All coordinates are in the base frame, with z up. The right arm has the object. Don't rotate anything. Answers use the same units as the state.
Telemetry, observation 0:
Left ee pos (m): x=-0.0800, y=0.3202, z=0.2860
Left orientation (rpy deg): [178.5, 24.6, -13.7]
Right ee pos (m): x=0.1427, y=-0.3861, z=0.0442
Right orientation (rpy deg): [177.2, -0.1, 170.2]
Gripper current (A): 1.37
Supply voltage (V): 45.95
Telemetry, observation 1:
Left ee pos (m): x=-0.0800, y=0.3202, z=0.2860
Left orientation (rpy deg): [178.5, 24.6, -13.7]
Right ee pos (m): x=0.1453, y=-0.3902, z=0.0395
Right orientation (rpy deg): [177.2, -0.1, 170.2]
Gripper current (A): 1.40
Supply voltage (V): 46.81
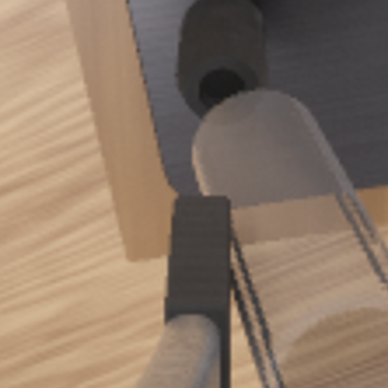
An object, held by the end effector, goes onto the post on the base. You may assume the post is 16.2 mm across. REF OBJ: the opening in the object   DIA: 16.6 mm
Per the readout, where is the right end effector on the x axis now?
0.1453
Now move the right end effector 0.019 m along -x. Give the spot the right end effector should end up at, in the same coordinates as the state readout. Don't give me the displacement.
x=0.1263, y=-0.3902, z=0.0395
